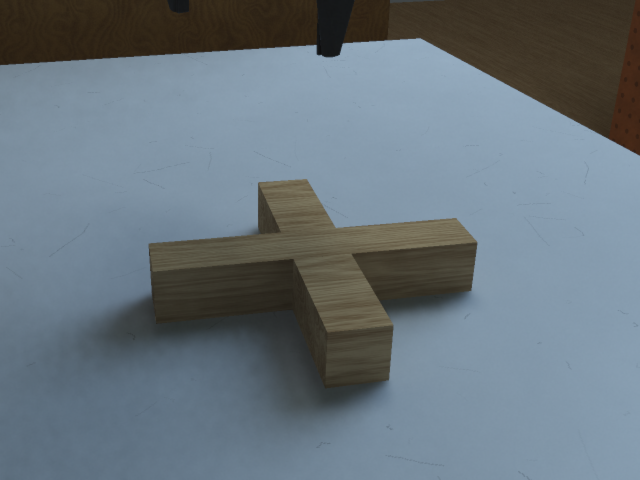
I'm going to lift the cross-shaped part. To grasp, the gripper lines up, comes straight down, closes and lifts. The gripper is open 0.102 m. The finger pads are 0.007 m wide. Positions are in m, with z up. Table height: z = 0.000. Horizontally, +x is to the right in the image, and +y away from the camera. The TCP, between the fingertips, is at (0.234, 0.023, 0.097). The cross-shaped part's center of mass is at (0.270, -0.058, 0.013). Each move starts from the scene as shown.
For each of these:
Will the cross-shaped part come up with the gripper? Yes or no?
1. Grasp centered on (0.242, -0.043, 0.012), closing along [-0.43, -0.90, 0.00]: No
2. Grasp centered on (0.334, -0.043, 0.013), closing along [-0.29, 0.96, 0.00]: Yes
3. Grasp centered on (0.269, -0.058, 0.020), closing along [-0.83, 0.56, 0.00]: Yes
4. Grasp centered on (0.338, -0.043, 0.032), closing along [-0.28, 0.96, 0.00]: No
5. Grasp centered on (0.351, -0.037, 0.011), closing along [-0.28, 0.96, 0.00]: No
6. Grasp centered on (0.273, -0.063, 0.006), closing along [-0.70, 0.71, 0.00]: Yes
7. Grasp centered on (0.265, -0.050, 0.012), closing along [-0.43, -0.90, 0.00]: Yes
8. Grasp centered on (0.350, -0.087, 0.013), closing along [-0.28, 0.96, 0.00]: No
